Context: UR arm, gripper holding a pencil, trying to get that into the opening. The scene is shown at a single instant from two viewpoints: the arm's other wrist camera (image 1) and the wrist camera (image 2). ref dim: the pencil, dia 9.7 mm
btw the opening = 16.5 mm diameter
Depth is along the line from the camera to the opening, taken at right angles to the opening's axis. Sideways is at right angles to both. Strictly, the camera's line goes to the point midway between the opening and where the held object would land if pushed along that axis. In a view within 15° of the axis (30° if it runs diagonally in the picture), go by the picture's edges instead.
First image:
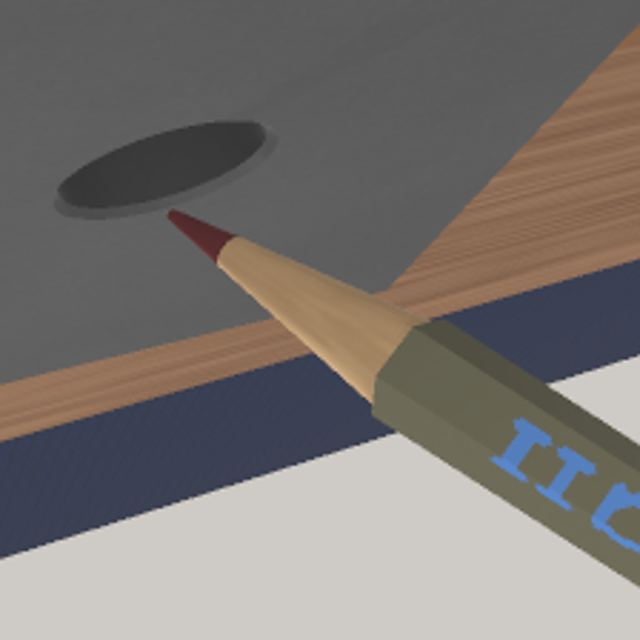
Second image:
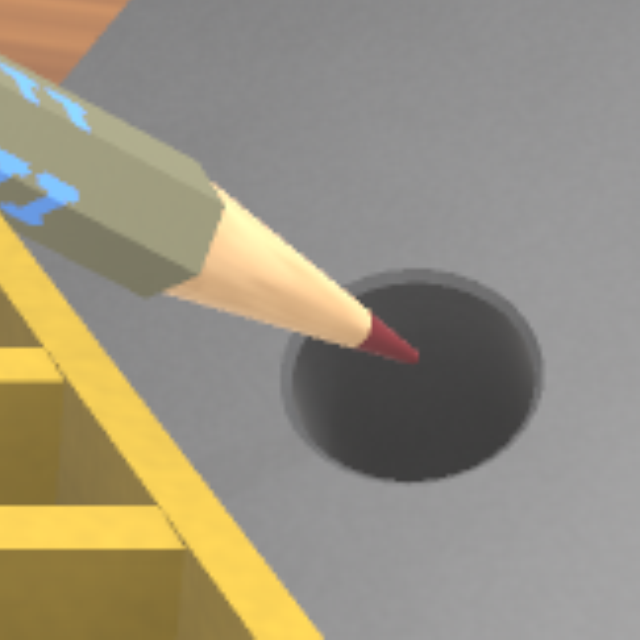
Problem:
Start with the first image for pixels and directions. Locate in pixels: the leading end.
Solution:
[171, 214]

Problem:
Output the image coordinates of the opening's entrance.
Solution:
[168, 171]

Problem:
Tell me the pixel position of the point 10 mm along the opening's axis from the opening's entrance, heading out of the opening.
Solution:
[221, 284]

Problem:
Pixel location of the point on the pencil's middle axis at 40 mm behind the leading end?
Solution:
[591, 484]

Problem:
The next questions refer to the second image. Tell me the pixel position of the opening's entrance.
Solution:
[409, 373]

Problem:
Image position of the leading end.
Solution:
[413, 357]

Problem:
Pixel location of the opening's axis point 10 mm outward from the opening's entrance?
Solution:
[380, 284]

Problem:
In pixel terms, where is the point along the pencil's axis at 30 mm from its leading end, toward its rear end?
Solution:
[87, 184]

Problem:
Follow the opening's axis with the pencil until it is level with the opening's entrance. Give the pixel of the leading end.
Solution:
[424, 390]

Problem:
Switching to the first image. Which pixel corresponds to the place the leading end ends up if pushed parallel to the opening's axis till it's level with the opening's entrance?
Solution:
[150, 171]

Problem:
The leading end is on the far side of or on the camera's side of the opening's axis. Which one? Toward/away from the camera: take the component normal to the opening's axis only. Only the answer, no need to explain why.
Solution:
Camera's side

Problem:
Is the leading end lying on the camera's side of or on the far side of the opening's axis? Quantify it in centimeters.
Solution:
Camera's side, 0.1 cm

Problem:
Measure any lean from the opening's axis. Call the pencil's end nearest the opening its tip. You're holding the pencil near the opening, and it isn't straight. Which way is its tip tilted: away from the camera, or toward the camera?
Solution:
away

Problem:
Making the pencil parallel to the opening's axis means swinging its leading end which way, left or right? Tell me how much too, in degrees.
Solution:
Right, 30 degrees

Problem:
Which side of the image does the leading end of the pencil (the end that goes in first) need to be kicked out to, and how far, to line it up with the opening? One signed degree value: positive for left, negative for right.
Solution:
-30°

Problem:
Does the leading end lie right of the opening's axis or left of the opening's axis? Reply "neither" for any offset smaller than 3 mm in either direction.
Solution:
neither
